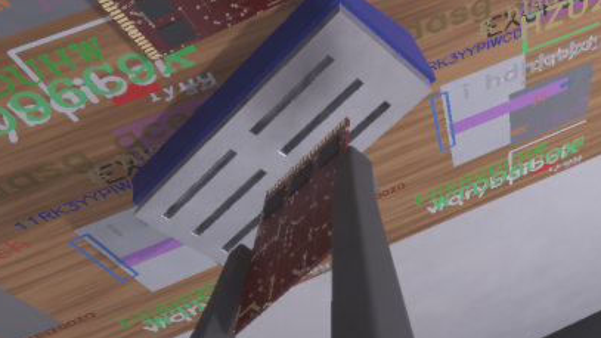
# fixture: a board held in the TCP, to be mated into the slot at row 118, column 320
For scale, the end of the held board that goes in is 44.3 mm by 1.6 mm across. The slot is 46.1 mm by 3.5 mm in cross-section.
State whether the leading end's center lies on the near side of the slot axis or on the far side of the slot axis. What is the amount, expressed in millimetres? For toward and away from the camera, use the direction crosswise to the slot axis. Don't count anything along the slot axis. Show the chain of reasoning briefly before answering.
Leading end at (307, 155), slot at (320, 118)
Gap along the axis ≈ 16.1 mm
Pushed straight in, it lands at (309, 130)
Its miss has a component of 12.5 px to the far side
Scale that way ≈ 2.09 px/mm
Offset = 12.5 / 2.09 = 6.0 mm
So: Far side, 6.0 mm

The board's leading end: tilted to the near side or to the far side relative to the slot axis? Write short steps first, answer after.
Leading end at (307, 155)
50 mm back along its center line: (292, 255)
If it were straight, that would be at (299, 266)
The difference has a component of 9.7 px to the near side
At about 2.53 px/mm, that's 9.7 / 2.53 = 3.8 mm
Its back end leans asin(3.8 / 50) = 4° that way, so its leading end points to the far side
So: Far side

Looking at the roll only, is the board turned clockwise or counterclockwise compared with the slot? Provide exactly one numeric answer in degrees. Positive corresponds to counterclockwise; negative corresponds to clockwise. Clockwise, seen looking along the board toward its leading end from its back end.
0
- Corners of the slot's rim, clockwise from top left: (278, 151), (357, 78), (363, 83), (285, 156)
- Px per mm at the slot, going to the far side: 2.1
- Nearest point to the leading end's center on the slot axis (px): (319, 143)
